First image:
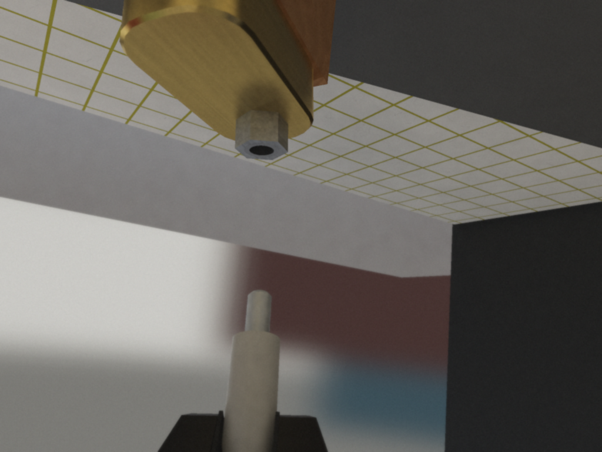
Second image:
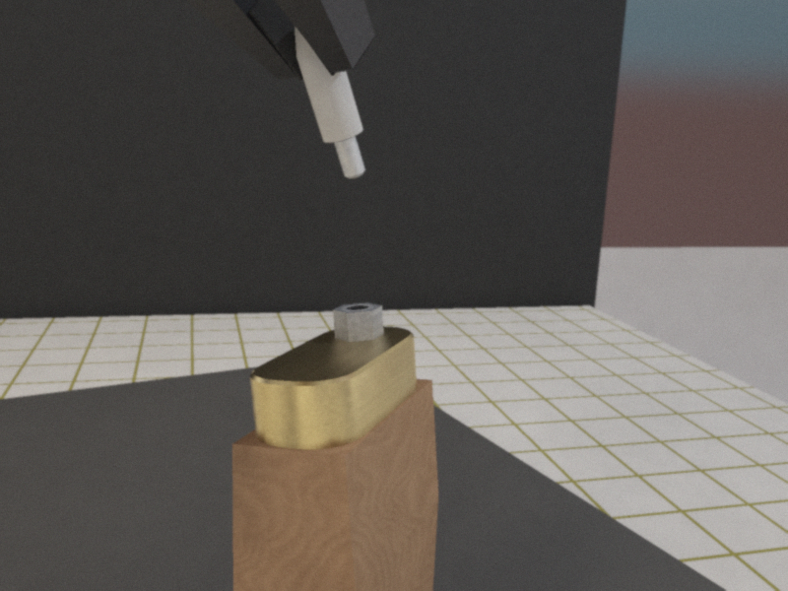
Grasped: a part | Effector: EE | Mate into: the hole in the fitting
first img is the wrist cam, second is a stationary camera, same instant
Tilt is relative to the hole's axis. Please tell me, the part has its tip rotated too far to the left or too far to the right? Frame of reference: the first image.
Too far to the right.
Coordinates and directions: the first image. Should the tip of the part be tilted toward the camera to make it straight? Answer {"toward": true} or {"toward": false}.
{"toward": true}
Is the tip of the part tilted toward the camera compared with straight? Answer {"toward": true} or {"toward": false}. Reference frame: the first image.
{"toward": false}
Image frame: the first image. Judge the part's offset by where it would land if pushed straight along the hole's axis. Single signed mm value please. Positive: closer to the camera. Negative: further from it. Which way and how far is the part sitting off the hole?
-2.8
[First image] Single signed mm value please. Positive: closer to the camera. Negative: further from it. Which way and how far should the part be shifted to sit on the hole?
2.8
